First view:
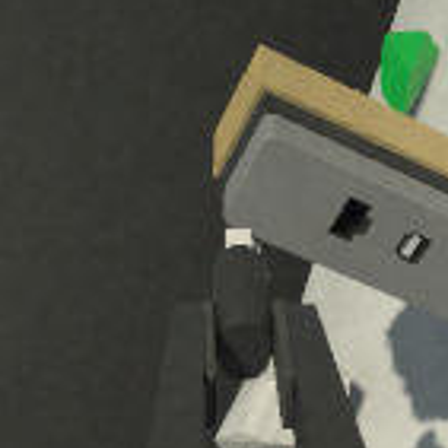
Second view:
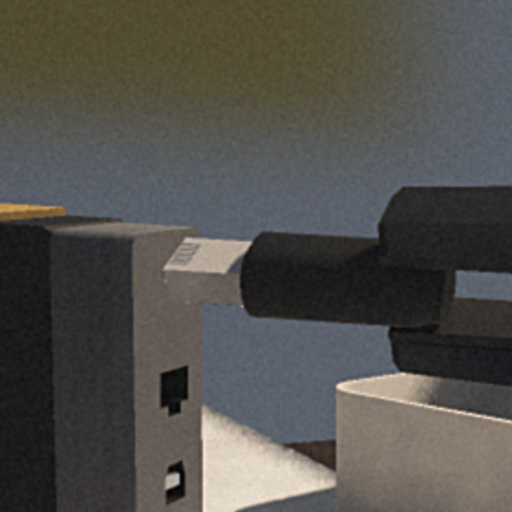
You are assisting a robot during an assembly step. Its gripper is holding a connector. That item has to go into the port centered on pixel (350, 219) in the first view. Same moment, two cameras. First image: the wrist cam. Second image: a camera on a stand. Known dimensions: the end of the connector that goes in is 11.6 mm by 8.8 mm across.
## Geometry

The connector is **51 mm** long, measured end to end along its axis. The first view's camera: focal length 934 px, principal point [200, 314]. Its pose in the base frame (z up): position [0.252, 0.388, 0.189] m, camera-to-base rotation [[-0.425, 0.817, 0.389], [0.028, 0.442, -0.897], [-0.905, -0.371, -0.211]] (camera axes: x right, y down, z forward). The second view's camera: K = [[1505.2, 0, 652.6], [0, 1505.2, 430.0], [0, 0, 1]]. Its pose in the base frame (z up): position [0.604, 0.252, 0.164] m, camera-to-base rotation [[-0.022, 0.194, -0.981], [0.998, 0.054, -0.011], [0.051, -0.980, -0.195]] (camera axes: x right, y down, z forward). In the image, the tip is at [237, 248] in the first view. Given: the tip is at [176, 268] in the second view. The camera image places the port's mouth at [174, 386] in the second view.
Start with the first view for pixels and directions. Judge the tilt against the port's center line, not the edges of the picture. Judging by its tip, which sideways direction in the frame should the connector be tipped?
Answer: Right
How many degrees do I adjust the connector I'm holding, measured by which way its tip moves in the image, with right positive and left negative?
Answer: 2°
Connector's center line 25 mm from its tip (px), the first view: [240, 295]
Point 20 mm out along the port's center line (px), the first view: [358, 257]
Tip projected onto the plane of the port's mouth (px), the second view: [130, 265]
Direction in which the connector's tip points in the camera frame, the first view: [0.00, -0.50, 0.86]
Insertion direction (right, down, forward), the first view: [0.03, -0.55, 0.83]
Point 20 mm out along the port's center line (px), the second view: [269, 394]
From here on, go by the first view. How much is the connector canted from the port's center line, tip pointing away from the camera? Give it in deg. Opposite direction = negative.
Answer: 3
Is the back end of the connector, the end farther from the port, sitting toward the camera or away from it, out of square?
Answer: Toward the camera
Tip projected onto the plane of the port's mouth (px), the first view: [237, 232]
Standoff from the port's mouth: 9.1 mm
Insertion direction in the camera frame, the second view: [-0.99, -0.08, 0.15]
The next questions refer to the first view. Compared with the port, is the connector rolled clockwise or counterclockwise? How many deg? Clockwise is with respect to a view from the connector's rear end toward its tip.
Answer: 25 degrees counterclockwise
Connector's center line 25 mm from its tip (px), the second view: [309, 277]
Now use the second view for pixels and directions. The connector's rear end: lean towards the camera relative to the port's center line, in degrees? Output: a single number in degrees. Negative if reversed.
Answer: -4
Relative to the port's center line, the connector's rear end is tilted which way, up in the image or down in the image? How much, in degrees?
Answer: 0 degrees
